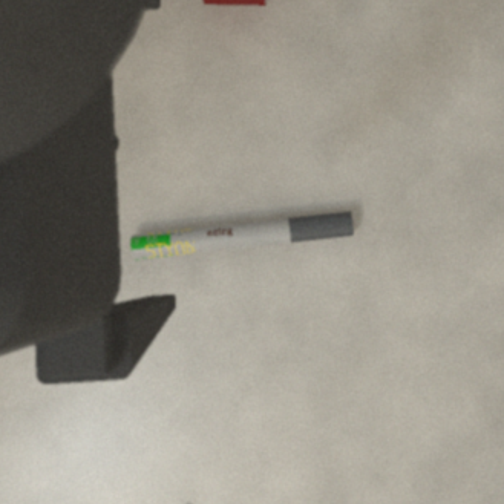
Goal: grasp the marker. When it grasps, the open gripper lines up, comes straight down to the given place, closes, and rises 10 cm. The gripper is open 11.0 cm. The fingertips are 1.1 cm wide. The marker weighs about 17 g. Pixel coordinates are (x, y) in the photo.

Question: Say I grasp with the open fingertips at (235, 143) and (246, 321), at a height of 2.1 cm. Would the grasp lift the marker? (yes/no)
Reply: no
